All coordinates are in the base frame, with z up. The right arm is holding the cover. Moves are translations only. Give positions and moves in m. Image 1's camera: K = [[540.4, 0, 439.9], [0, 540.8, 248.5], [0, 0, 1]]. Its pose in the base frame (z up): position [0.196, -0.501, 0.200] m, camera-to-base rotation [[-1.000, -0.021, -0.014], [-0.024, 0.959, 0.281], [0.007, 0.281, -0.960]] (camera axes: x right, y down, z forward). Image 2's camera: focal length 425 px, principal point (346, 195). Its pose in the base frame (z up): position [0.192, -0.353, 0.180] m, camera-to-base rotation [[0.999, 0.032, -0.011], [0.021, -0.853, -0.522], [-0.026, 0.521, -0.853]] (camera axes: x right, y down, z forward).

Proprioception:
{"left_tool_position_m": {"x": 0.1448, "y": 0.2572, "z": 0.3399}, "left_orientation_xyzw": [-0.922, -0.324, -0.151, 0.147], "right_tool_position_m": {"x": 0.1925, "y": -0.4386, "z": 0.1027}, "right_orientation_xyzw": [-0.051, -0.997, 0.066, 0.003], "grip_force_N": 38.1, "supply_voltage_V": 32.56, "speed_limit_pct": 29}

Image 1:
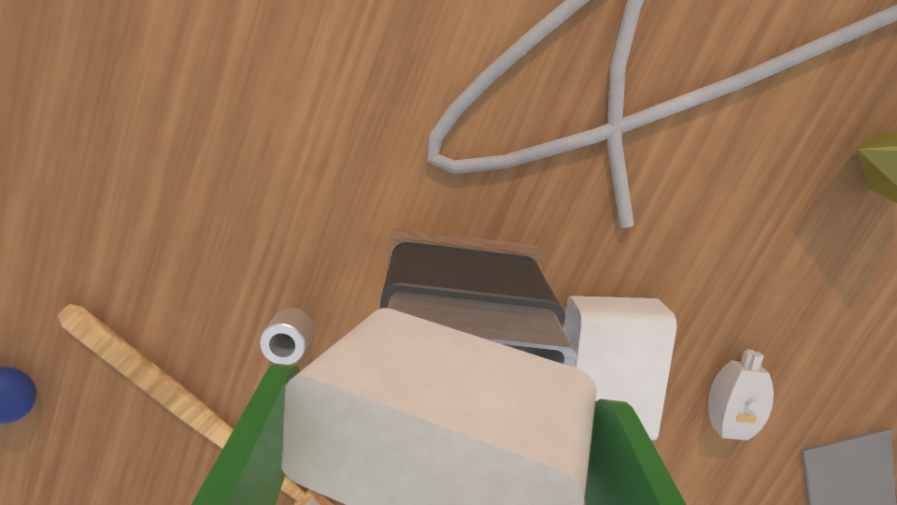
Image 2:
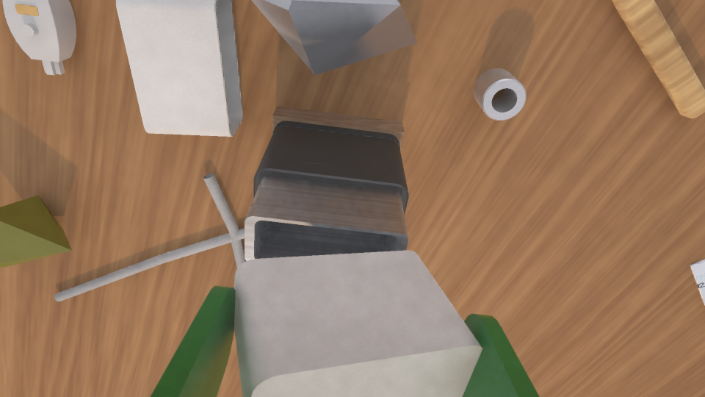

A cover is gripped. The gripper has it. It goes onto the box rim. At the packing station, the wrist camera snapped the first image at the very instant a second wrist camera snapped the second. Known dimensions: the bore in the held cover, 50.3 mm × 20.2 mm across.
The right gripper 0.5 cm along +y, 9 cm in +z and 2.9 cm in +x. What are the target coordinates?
{"x": 0.2215, "y": -0.4336, "z": 0.1927}

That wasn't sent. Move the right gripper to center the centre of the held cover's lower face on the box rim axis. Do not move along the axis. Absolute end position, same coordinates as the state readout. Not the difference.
{"x": 0.1904, "y": -0.4349, "z": 0.1027}

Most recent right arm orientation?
[-0.051, -0.997, 0.066, 0.003]
